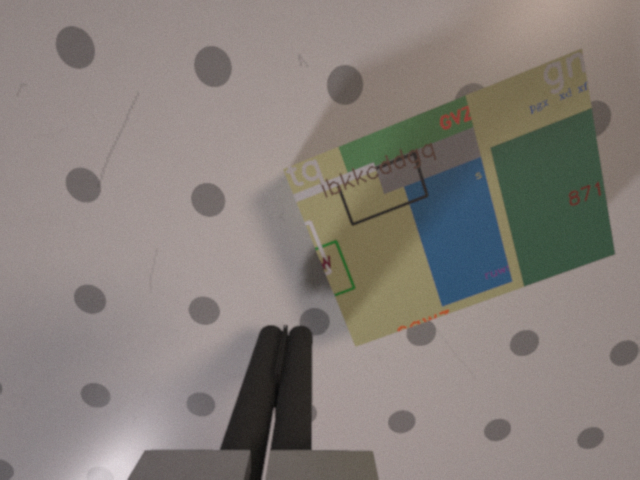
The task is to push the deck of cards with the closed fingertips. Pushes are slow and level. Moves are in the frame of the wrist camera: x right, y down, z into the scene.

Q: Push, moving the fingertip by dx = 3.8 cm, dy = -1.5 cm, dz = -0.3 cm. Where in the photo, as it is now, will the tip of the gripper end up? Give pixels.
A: (396, 303)

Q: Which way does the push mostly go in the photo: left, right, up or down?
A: right

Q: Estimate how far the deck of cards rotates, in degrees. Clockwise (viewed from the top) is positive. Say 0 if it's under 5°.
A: -15
